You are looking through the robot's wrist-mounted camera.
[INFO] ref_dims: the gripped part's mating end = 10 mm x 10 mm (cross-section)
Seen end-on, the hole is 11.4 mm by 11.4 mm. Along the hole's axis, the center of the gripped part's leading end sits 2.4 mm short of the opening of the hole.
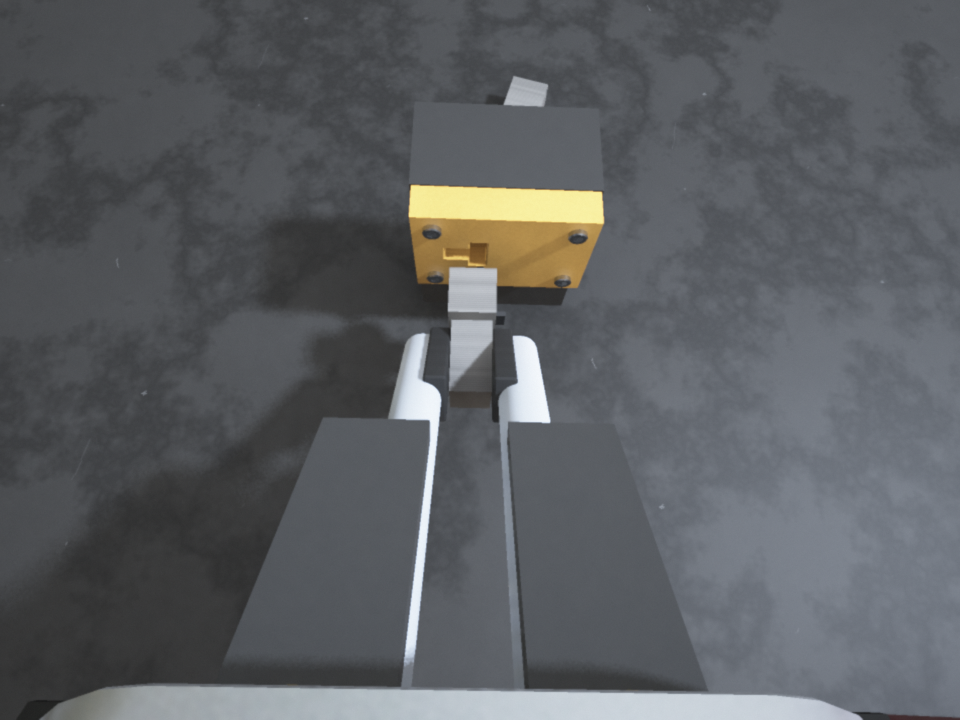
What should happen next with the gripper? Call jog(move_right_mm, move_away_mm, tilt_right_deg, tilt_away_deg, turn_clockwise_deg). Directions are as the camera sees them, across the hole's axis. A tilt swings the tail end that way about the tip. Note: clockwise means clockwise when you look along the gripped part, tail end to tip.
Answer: jog(-2.2, -4.9, 0, 1, 1)
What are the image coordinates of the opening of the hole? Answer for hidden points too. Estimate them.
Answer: [465, 254]
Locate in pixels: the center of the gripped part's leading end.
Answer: [473, 271]
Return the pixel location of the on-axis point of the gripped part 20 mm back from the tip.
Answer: [471, 335]
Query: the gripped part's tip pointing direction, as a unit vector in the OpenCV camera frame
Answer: [0.02, -0.93, 0.36]
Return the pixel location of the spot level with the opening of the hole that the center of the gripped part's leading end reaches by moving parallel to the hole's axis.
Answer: [473, 263]
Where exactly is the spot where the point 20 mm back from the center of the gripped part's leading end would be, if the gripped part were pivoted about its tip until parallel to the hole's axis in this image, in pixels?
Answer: [471, 336]
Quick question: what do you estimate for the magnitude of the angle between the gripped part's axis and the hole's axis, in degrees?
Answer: 1
